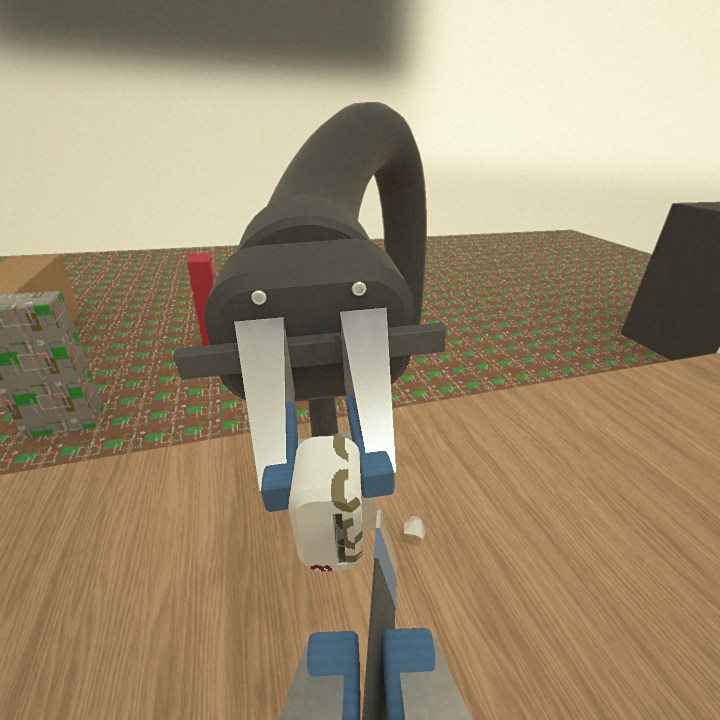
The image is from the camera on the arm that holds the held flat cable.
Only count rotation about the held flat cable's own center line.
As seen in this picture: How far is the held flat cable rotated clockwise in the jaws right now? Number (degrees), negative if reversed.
-12

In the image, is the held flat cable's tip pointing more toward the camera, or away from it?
Away
